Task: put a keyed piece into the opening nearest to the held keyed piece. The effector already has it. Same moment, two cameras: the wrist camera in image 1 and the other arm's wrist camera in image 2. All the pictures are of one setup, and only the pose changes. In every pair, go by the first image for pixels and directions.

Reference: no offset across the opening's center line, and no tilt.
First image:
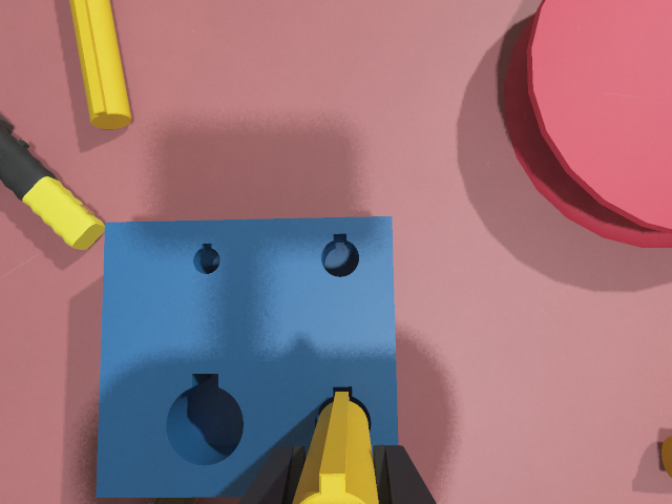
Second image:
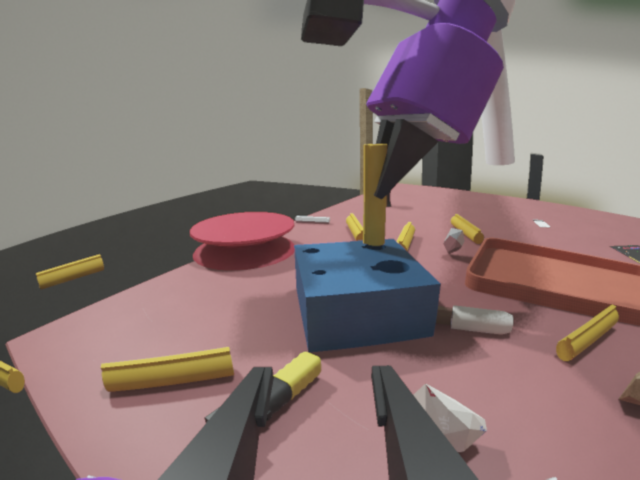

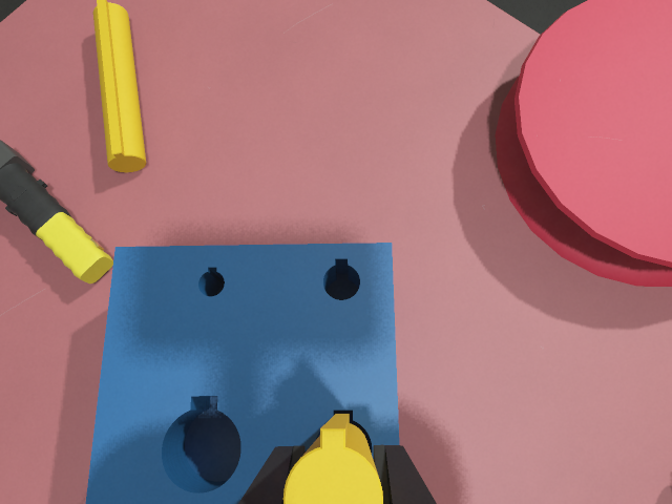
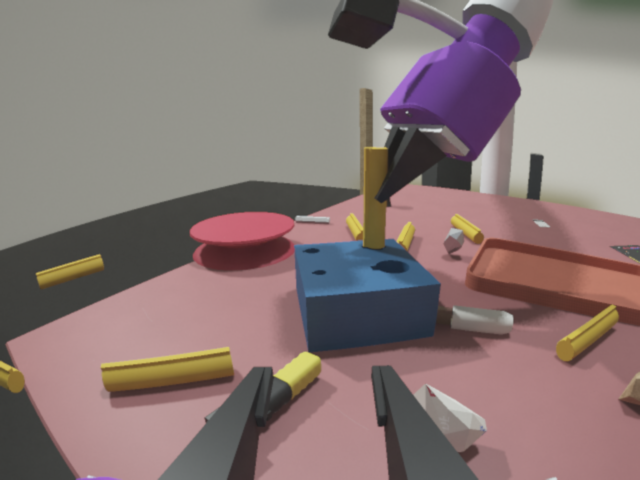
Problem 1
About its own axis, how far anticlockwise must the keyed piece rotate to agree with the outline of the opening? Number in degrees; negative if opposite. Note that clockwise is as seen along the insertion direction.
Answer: 0
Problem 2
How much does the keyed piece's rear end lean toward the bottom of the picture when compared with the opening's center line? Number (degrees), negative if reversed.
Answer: 0
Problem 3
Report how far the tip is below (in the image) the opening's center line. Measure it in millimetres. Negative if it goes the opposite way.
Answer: 0

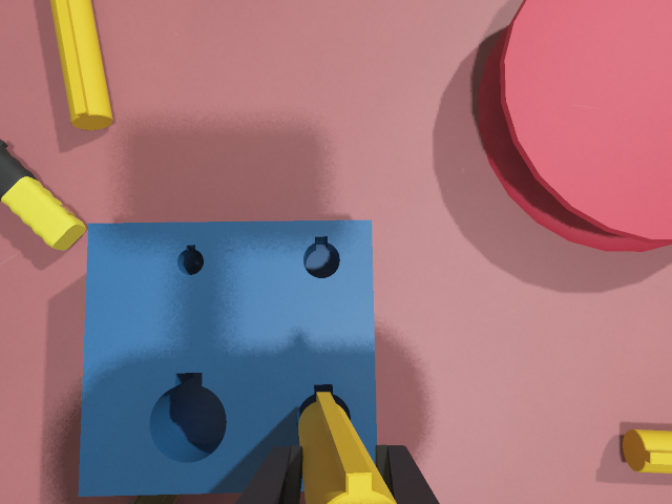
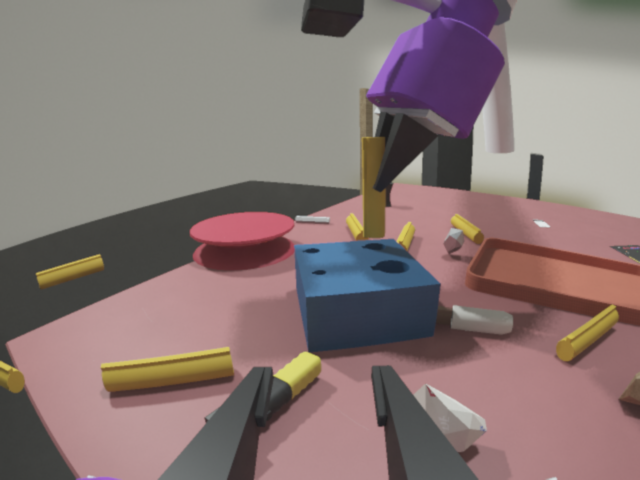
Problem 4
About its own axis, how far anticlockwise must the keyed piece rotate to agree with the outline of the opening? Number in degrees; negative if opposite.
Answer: 0
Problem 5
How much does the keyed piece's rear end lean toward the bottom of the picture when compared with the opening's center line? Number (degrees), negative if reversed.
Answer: 0
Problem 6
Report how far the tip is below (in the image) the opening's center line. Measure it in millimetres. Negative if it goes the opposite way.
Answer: 0

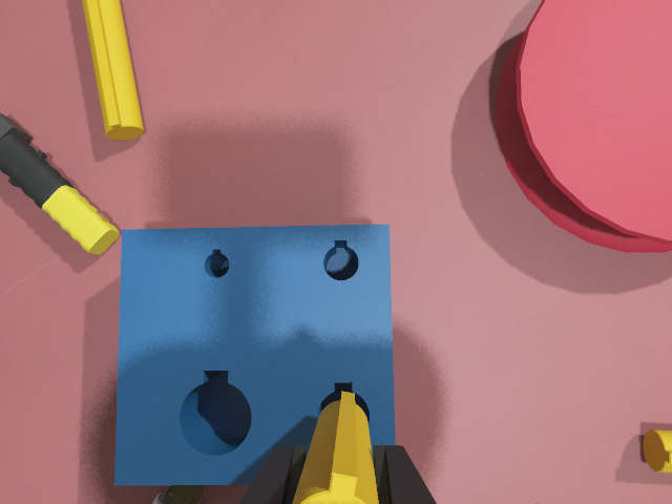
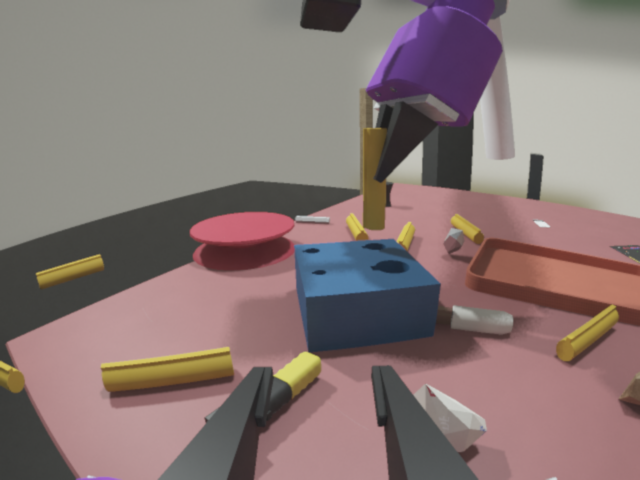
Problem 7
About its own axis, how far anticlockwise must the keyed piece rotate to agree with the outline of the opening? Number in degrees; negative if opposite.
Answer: 11
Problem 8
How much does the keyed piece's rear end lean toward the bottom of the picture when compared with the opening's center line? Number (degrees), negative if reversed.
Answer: 0
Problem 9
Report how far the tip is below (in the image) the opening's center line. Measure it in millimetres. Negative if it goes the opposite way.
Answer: 0

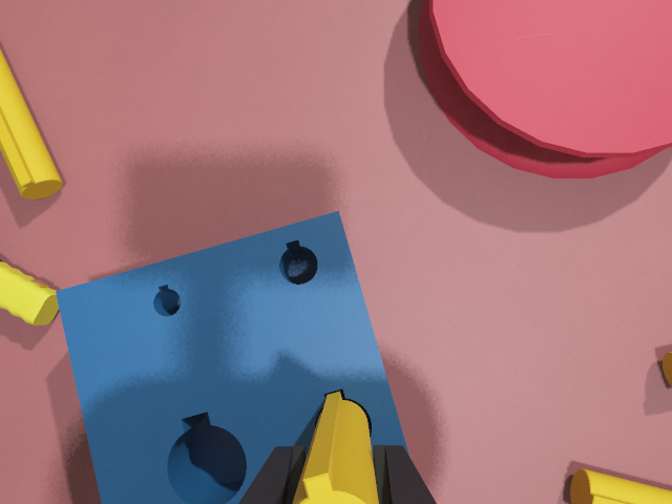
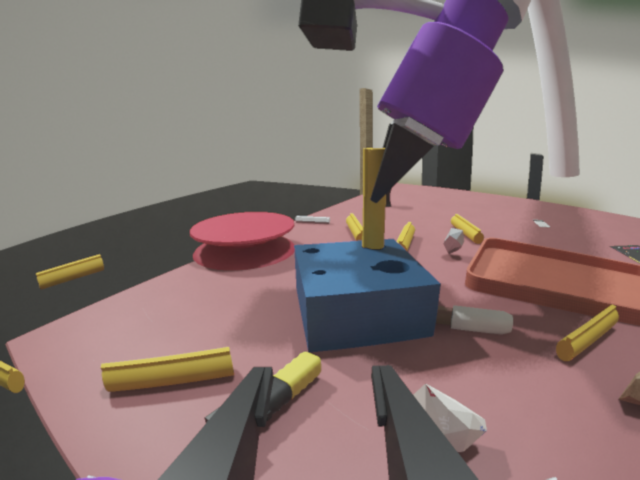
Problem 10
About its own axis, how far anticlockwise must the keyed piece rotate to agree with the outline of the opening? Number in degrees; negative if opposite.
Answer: 0
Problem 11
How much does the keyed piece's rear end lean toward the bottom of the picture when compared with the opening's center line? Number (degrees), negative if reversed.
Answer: 0
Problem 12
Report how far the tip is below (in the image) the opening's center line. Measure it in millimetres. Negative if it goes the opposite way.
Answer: -1
